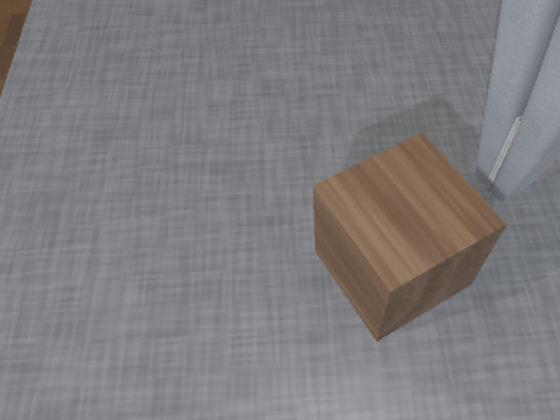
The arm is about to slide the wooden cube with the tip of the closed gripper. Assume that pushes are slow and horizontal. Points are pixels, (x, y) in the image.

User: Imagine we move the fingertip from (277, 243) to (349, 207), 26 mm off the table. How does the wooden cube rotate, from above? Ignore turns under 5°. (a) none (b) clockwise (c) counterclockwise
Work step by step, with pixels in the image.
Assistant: In the image, it goes mostly right.
The center of mass is at (399, 239). Projected to the push's height, it's at (400, 234).
The push's line passes above the center of mass.
Pushing right, above the center of mass, turns it clockwise.
Answer: b
